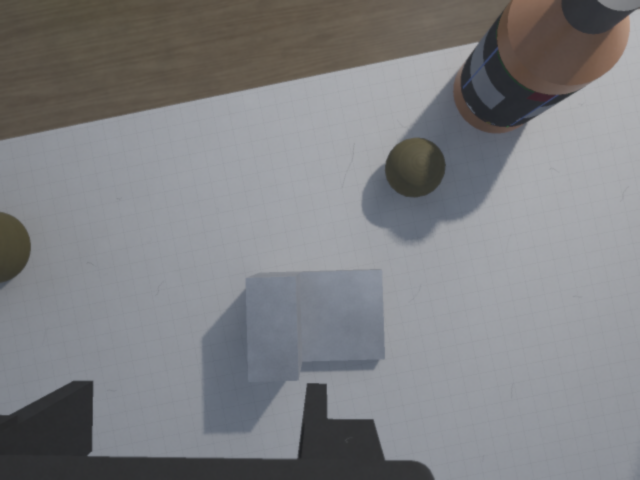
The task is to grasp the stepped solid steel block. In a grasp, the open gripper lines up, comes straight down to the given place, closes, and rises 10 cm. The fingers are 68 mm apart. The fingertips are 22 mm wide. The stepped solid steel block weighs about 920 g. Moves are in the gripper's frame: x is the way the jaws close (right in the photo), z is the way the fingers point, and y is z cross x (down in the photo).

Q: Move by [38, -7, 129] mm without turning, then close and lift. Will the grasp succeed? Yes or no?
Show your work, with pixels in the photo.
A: Open fingertips: [267, 320] and [374, 321]
Their height above the table: 20 mm
Way in: a finger hits the stepped solid steel block at [251, 311].
Answer: No
